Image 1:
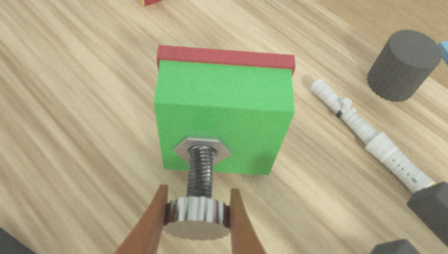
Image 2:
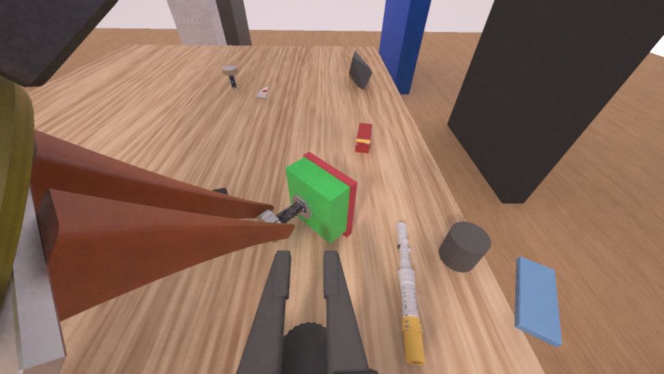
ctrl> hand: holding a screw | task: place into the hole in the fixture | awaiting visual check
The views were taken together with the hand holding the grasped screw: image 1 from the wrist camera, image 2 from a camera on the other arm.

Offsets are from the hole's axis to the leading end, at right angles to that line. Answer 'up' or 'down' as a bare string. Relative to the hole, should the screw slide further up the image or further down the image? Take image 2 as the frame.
down

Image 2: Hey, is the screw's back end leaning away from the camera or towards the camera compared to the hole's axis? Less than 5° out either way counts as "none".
none

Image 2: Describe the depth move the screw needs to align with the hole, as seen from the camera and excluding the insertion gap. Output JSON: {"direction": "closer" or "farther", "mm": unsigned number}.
{"direction": "farther", "mm": 2}

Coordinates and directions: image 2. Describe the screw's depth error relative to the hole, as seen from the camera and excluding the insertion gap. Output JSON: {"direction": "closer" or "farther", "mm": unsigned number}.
{"direction": "closer", "mm": 2}

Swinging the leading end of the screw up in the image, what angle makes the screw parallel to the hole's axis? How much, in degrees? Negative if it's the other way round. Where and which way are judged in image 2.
0
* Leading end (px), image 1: (202, 151)
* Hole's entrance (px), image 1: (202, 153)
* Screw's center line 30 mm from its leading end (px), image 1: (197, 225)
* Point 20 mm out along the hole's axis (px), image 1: (199, 200)
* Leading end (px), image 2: (300, 205)
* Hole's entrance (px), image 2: (300, 207)
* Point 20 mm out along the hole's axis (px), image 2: (280, 221)
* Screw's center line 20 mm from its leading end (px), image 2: (279, 220)
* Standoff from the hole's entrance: 0 mm
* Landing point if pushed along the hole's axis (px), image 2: (300, 205)
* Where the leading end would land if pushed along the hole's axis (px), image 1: (202, 150)

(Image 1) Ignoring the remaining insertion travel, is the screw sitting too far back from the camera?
No.

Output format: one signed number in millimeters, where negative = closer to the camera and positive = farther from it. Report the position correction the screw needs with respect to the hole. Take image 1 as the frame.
2
